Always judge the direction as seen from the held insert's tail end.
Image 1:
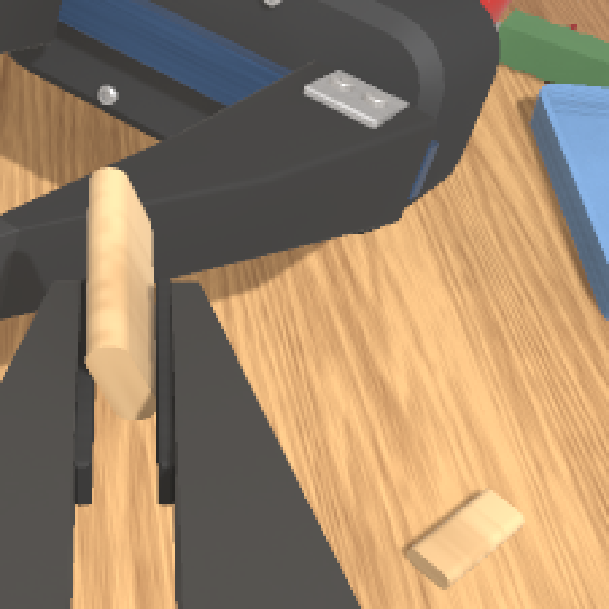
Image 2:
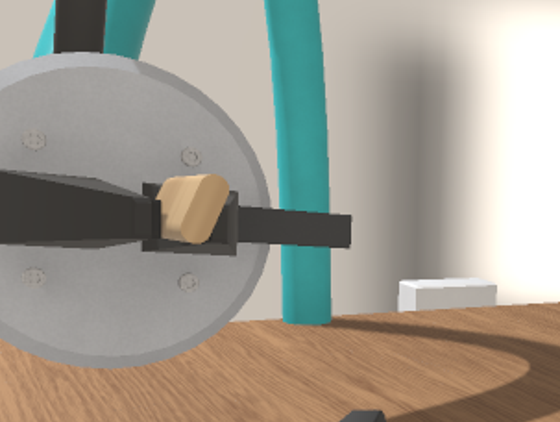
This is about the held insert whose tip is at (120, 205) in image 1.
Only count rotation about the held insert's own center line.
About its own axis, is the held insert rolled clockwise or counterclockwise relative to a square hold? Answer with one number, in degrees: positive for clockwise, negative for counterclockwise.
-22

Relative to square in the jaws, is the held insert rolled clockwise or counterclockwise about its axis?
Counterclockwise
